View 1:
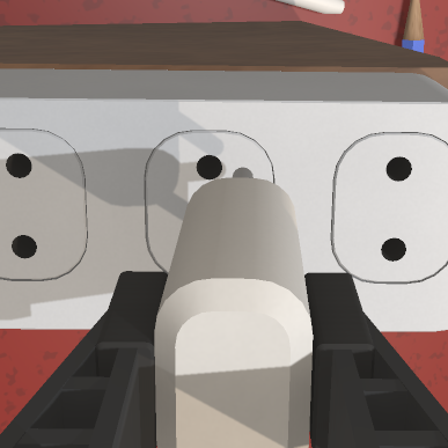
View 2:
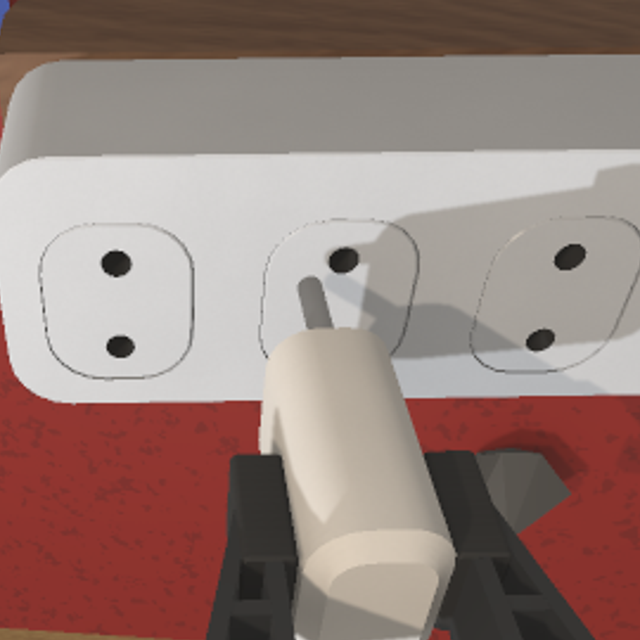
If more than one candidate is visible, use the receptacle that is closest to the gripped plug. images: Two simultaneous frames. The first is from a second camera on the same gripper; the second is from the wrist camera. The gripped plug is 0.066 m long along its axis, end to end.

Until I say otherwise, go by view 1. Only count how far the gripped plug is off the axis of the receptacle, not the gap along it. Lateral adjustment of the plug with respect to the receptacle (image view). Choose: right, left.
Left
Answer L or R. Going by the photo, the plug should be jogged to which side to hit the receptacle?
L
